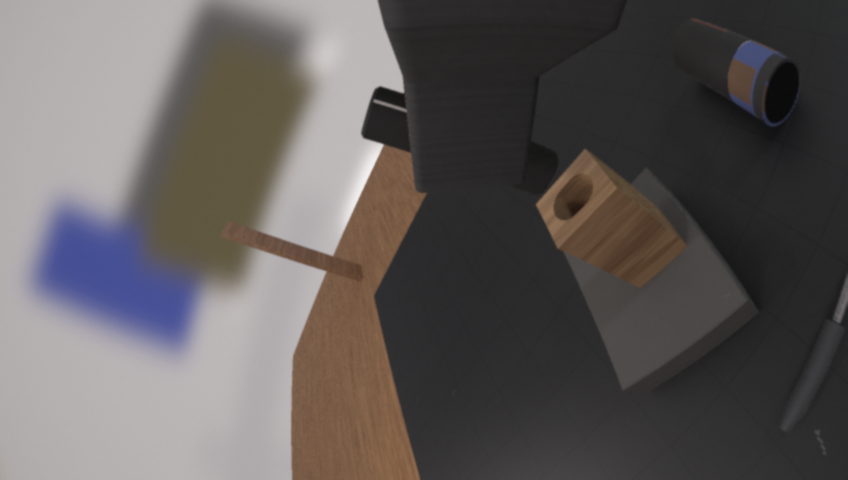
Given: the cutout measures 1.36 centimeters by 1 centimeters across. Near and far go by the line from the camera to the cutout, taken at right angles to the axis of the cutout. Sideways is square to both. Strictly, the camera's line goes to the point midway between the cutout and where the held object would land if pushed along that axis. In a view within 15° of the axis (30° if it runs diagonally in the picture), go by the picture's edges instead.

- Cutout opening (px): x=572, y=196
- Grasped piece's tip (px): x=546, y=174
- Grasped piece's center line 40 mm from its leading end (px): x=378, y=114
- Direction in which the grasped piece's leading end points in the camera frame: [0.94, 0.28, 0.18]
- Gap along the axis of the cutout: 10.9 mm
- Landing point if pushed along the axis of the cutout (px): x=575, y=192
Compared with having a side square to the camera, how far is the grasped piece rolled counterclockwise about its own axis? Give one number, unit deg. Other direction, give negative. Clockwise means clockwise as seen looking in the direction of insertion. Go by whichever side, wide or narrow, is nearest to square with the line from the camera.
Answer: -22
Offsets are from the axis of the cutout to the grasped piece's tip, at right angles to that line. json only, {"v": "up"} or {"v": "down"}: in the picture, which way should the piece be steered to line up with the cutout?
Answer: {"v": "down"}
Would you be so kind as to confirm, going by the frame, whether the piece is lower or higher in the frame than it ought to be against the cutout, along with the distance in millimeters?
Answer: Higher, 1.3 mm
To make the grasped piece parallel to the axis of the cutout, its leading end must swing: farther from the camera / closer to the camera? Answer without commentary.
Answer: Farther
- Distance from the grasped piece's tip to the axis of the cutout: 1.4 mm
